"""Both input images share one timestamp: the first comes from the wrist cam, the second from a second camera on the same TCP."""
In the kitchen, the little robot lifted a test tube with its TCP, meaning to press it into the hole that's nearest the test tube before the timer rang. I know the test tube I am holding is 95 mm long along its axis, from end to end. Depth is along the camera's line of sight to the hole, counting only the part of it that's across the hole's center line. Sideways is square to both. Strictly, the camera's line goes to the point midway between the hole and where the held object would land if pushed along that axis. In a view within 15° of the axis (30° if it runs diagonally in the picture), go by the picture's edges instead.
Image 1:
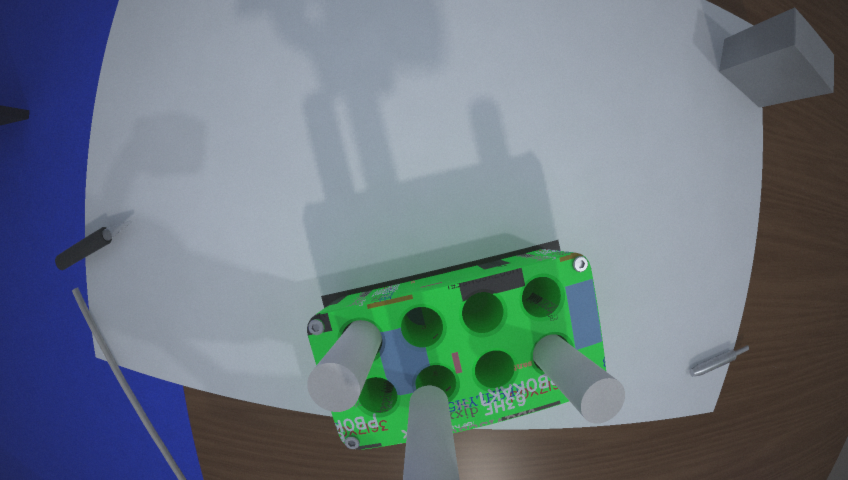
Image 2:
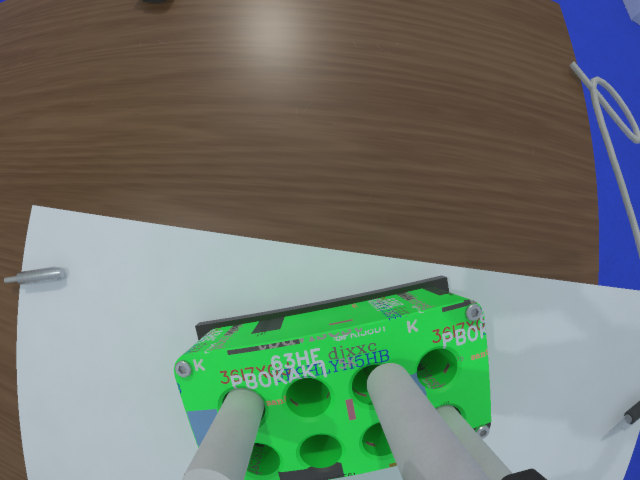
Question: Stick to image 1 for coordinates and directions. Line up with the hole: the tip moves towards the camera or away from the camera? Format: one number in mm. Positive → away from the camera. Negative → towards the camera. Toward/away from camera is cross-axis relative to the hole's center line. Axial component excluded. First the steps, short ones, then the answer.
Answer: Image 1: tip at [428, 401], hole at [436, 385]
Image 2: tip at [387, 382], hole at [374, 386]
Let g be the gap along the axis, d the offset away from image 1's camera, and s the offset to the right in image 1
s ≈ -3.3 mm
In image 1 it looks 6.9 mm out along the axis: 0.38 g + 0.93 d + 0.02 s = 6.9
In image 2 it looks 0.4 mm out along the axis: 0.43 g - 0.83 d - 0.35 s = 0.4
Solving: g = 7.1 mm, d = 4.6 mm
So: -4.6
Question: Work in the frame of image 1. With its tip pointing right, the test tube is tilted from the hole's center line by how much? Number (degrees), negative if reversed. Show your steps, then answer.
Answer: Tip at [428, 401]
50 mm back along its center line: [430, 469]
If it were straight, that would be at [430, 469]
The difference has a component of 0.0 px left
At about 3.42 px/mm, that's 0.0 / 3.42 = 0.0 mm
Its tail end leans asin(0.0 / 50) = 0° that way
So: 0
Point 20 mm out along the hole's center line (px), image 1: [437, 404]
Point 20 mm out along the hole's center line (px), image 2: [385, 409]
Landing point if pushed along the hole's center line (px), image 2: [383, 375]
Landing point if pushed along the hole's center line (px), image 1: [428, 395]
